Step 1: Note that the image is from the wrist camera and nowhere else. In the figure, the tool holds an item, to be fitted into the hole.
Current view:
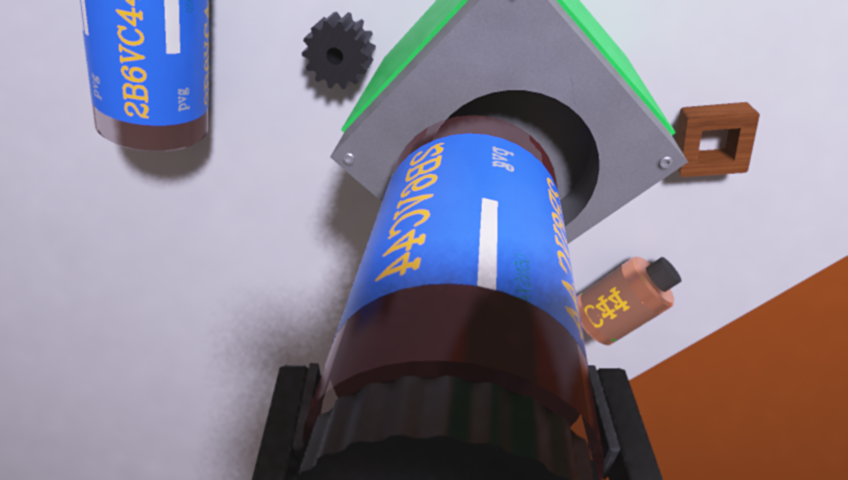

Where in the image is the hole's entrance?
(510, 173)

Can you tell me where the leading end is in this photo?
(472, 191)

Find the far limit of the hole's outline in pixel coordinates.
(507, 243)

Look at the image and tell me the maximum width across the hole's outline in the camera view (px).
173 px

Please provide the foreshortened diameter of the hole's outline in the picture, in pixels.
153 px

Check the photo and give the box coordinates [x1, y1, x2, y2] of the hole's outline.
[426, 90, 599, 243]

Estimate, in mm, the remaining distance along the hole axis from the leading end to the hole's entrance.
8 mm

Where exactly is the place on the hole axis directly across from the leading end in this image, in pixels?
(511, 183)

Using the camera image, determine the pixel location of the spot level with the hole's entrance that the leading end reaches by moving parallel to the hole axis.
(473, 181)

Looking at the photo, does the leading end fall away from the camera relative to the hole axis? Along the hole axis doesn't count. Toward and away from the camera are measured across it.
Yes

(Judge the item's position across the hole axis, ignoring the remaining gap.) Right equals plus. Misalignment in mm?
-14 mm

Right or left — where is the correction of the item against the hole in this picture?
Right

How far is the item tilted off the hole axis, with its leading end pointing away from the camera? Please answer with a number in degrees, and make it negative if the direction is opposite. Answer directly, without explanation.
0

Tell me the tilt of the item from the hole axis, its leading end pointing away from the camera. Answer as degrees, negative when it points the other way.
0
